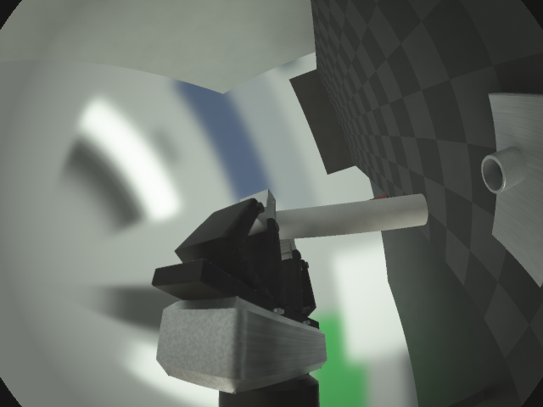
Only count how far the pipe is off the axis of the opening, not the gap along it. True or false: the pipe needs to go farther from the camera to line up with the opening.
False

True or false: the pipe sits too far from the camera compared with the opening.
True

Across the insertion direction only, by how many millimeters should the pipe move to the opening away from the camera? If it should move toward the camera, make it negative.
-5.8 mm

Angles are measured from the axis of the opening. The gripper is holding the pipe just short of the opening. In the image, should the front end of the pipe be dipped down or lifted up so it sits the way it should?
up

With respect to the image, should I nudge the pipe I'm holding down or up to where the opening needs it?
up

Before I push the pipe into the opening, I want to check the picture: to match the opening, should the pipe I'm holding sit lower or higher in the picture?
higher
